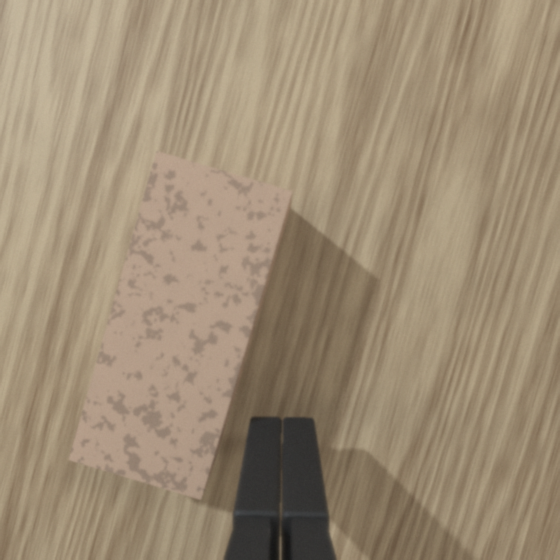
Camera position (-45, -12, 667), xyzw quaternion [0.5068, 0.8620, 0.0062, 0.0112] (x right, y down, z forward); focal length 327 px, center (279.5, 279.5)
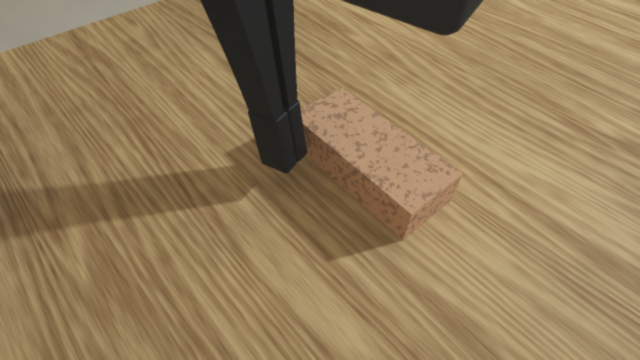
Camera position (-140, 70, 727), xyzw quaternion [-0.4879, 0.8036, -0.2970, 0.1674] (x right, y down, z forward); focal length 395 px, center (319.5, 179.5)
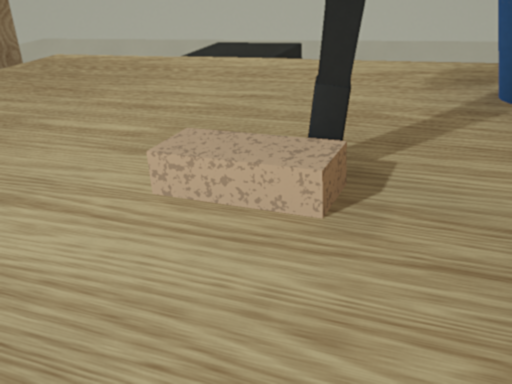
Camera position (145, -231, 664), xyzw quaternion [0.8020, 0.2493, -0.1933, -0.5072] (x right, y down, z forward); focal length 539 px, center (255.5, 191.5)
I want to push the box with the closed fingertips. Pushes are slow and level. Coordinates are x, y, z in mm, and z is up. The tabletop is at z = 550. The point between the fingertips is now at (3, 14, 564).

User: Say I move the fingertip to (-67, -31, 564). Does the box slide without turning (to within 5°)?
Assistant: No
